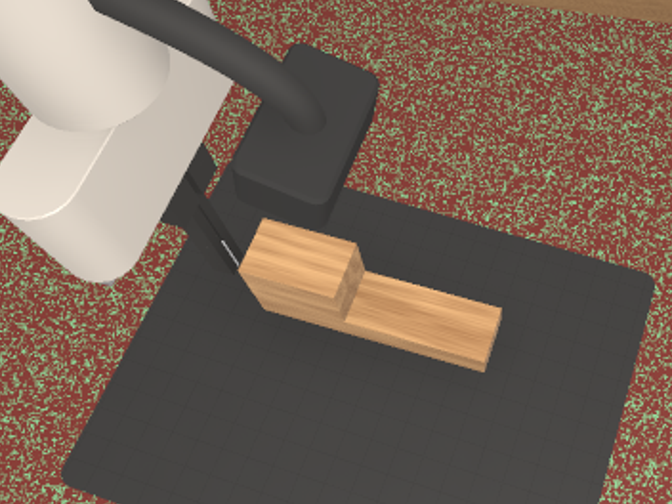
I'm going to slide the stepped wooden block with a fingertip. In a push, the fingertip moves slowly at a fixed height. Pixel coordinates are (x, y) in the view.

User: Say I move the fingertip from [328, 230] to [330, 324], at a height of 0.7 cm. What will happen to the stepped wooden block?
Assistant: It slides, and turns counterclockwise by about 25° (seen from above).
